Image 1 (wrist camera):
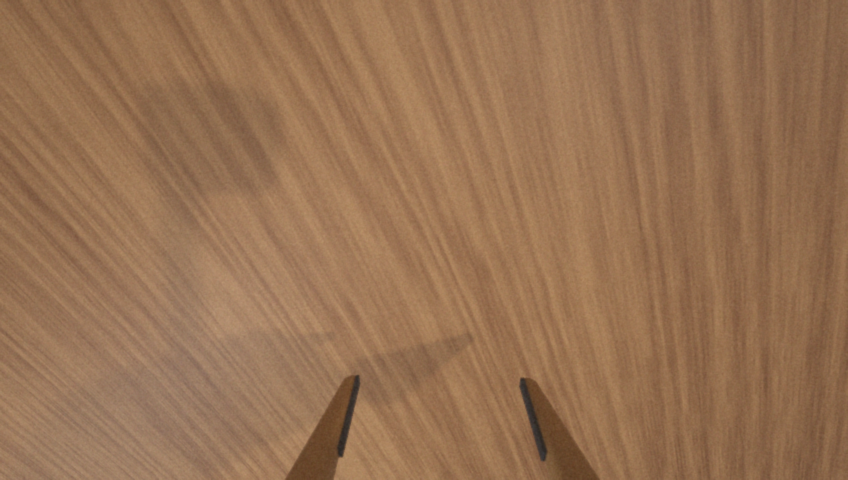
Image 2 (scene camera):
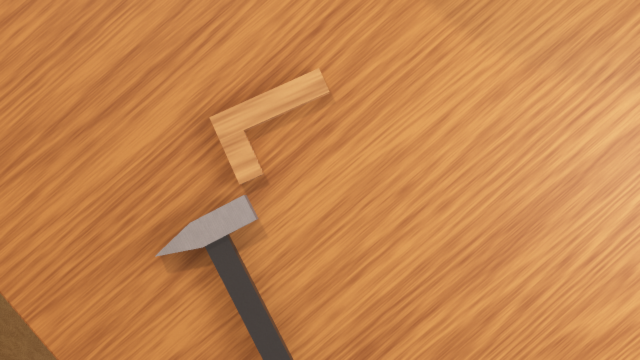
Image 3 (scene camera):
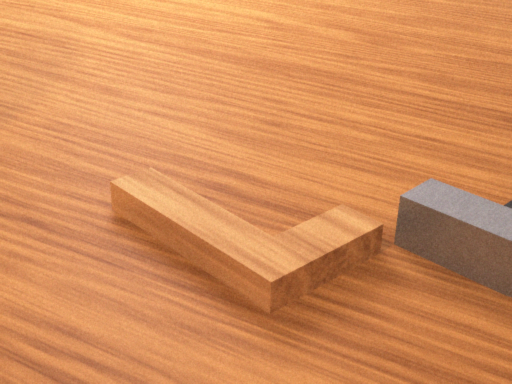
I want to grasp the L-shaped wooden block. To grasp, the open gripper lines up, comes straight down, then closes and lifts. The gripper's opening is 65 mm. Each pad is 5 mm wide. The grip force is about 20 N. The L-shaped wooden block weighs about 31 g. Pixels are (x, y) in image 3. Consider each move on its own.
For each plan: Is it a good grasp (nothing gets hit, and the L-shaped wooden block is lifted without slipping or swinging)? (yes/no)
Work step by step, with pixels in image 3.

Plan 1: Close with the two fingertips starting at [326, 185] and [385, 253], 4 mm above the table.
Way in: clear.
The fingers overlap it by 11 mm from their tips.
They only catch its edge, so the first finger pushes it aside.
Answer: no

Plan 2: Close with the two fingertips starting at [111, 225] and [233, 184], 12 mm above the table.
Way in: clear.
The fingers overlap it by 3 mm from their tips.
Width at the pads: 22 mm
Once gripped, the pads press on it head-on.
Weight: about 31 g
Center of mass: [238, 235], 35 mm horizontally from the middle of where it's gripped
The pads can hold that.
Answer: yes

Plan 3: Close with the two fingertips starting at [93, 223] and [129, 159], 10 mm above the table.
Way in: clear.
The fingers overlap it by 4 mm from their tips.
They meet a corner or a slope.
That's too steep for friction to hold.
Answer: no
